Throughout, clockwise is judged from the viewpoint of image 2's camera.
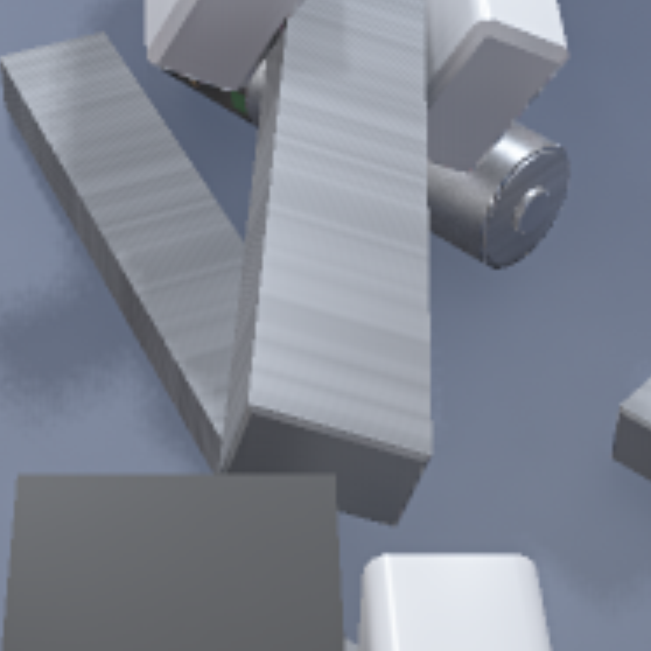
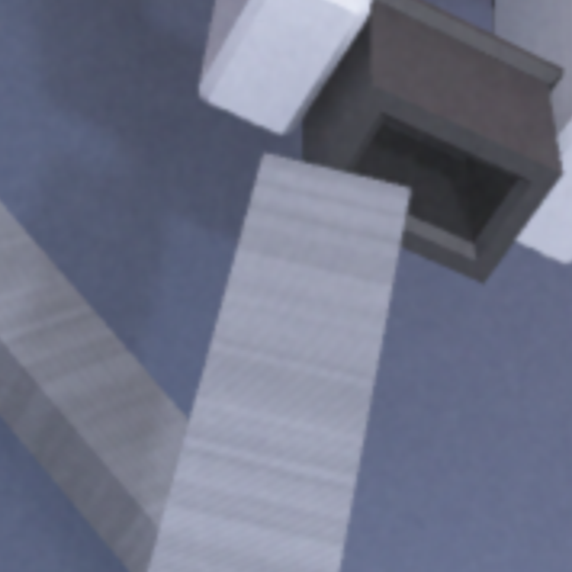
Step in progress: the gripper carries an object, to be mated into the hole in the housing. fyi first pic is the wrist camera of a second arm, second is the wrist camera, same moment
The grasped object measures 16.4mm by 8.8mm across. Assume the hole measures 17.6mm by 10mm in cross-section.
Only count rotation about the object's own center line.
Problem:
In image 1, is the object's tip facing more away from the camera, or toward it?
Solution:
toward
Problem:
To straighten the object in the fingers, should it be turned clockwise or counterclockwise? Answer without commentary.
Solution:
counterclockwise
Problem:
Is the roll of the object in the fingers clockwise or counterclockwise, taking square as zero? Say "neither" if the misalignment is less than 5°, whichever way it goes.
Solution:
clockwise
